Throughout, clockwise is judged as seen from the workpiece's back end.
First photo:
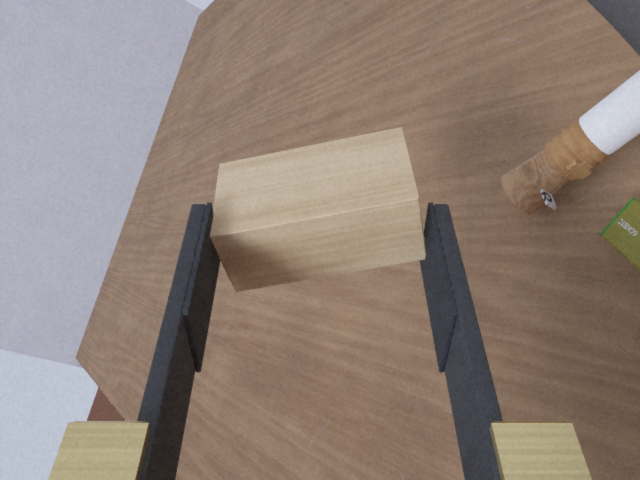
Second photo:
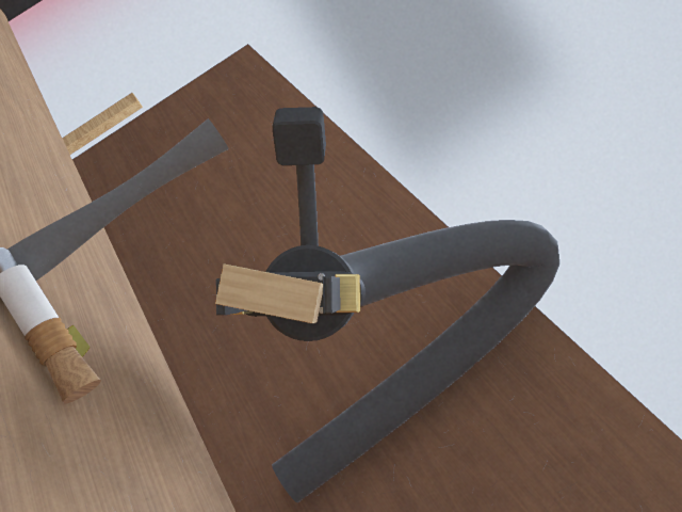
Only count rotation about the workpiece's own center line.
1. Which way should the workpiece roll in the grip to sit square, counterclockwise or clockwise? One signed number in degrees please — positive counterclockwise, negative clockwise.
-12
